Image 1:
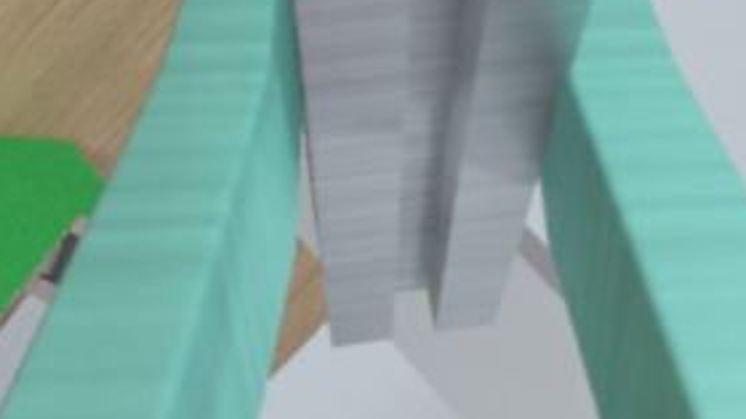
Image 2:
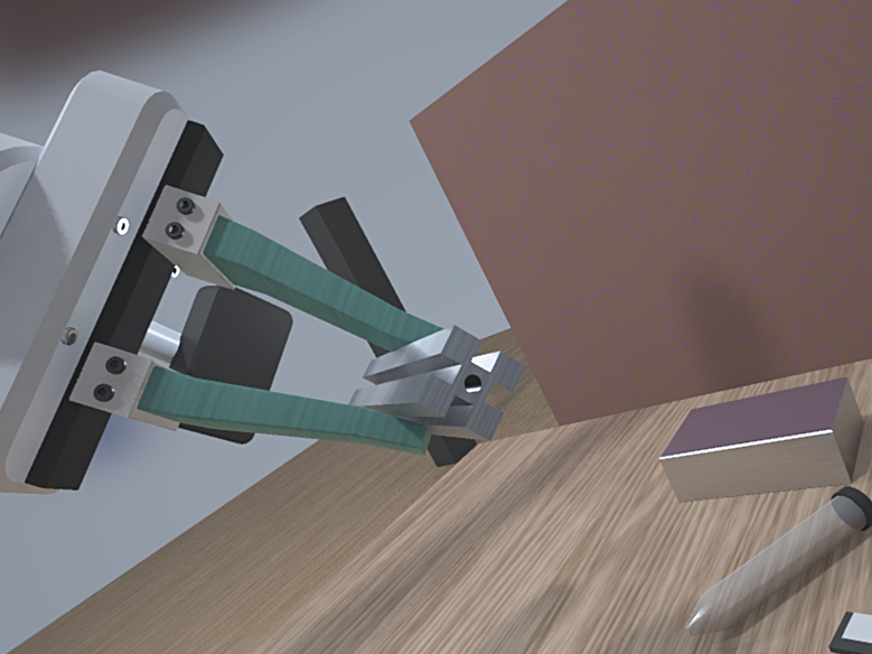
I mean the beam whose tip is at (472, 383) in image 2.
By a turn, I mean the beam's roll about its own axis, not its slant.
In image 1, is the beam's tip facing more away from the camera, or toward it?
Away

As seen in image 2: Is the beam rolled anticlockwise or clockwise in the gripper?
Clockwise

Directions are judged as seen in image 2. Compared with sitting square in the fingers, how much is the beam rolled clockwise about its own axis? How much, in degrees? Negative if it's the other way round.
7
